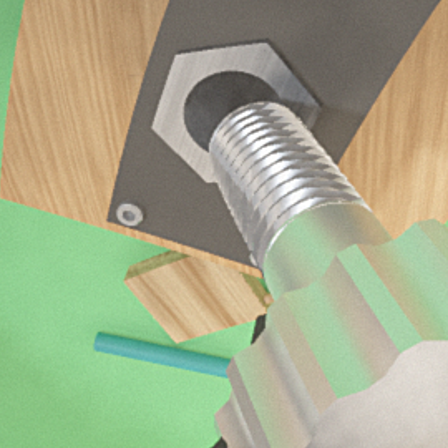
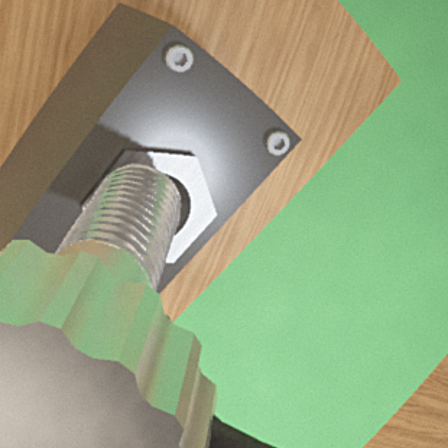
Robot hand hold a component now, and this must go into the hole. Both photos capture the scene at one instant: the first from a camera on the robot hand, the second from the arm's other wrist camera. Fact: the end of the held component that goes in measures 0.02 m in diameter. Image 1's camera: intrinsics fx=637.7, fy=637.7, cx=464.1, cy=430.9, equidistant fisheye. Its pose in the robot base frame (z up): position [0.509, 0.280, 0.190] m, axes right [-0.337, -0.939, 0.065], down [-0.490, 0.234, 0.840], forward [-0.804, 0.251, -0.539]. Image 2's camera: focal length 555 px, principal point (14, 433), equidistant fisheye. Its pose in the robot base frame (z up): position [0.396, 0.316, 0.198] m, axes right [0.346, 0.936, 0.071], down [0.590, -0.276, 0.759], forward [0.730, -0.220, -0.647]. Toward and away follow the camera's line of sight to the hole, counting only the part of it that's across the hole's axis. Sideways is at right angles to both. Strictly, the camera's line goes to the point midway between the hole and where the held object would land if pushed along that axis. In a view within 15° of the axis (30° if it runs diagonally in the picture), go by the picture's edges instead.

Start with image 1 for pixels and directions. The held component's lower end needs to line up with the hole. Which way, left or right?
left
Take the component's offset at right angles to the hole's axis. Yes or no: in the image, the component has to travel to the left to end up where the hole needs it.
Yes
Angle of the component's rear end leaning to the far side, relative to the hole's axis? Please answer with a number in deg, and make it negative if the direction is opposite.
-14
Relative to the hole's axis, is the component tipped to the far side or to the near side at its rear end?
near side
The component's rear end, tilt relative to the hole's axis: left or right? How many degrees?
22 degrees right
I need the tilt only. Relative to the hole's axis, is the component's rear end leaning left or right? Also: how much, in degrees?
22 degrees right
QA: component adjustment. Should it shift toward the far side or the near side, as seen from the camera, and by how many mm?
Near side, 1.7 mm
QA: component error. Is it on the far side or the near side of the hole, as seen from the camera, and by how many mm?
Far side, 1.7 mm
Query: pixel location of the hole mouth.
(233, 117)
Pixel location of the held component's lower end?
(256, 145)
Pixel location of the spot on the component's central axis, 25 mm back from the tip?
(294, 208)
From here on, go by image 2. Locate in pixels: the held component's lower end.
(140, 200)
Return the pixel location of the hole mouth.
(151, 209)
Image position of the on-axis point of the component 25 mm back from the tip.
(117, 249)
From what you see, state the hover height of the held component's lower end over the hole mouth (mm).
4.8
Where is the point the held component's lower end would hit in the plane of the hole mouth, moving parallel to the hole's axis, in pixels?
(135, 192)
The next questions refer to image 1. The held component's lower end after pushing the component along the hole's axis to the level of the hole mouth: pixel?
(260, 133)
